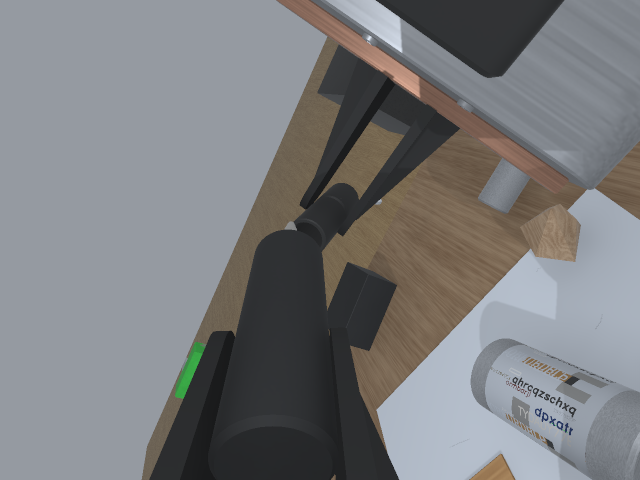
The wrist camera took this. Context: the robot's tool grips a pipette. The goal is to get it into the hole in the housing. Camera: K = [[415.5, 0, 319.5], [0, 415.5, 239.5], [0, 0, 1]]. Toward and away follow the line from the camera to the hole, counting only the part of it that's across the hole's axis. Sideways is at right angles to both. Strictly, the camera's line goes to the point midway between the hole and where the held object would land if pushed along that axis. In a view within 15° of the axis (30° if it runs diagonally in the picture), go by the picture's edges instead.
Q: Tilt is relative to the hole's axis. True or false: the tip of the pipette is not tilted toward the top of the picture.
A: False
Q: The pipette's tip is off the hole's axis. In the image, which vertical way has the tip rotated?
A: Up
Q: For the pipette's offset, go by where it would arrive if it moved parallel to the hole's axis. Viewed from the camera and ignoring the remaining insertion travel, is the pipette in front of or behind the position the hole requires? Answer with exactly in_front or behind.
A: in_front
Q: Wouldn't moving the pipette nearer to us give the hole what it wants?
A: No
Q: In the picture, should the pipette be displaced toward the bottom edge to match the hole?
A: Yes
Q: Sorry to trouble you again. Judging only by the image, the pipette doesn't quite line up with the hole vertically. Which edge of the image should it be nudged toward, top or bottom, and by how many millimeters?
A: Bottom, 6.9 mm
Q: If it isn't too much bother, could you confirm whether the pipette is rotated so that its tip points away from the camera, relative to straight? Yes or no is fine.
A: Yes
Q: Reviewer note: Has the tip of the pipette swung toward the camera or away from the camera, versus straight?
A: The tip has swung 14° away from the camera.
